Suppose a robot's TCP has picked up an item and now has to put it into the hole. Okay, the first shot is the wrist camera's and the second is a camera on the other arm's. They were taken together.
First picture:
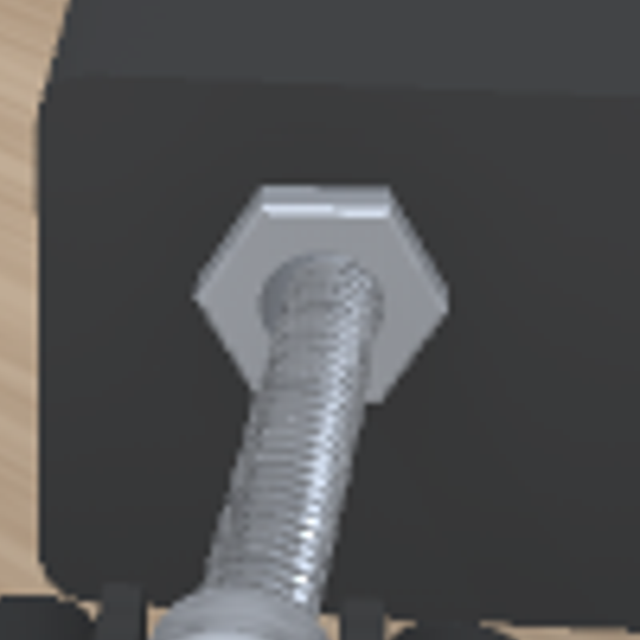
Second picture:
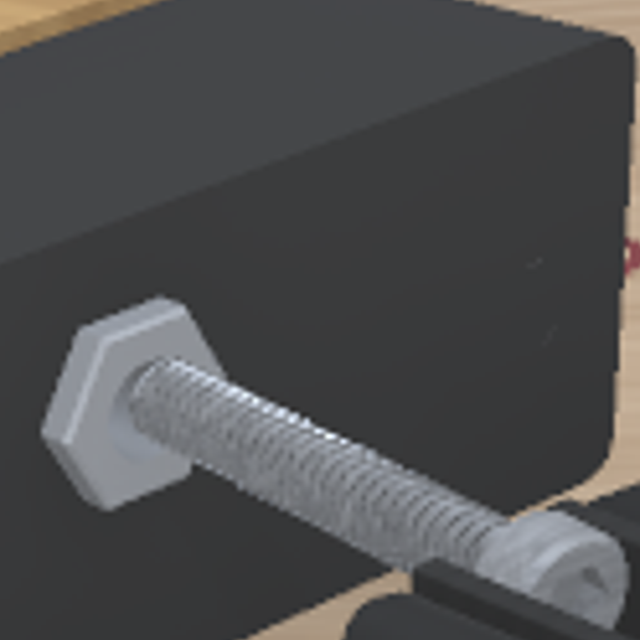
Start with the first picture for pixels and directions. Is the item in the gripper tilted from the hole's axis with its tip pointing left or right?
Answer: Right
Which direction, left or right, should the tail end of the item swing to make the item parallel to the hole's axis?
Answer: Right
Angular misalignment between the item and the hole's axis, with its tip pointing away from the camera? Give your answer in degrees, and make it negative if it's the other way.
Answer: 0
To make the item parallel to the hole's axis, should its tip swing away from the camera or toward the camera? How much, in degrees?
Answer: 0°
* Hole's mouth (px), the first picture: [321, 307]
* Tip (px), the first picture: [335, 298]
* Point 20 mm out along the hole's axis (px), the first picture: [312, 490]
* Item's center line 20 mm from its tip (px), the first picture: [290, 477]
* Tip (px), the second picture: [161, 396]
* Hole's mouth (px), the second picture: [149, 410]
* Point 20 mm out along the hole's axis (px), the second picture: [354, 495]
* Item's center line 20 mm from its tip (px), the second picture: [345, 490]
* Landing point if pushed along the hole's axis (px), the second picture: [157, 395]
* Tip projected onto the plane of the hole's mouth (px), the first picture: [335, 294]
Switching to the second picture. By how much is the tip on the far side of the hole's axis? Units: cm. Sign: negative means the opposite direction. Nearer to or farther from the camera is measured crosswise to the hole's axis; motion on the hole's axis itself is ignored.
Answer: 0.02
